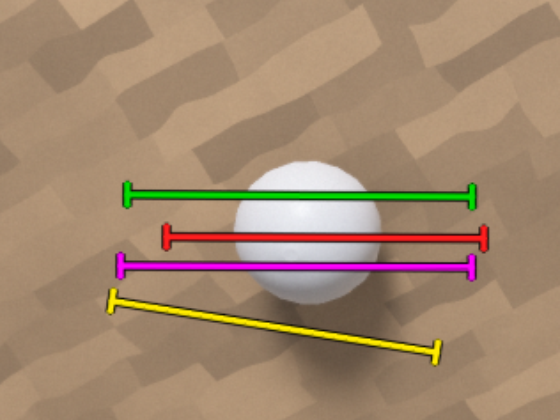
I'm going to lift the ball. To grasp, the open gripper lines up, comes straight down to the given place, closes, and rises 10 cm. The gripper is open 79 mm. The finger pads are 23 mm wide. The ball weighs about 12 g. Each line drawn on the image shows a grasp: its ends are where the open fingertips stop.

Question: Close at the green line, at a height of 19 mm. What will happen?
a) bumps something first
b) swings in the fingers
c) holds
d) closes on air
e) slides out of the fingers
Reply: c
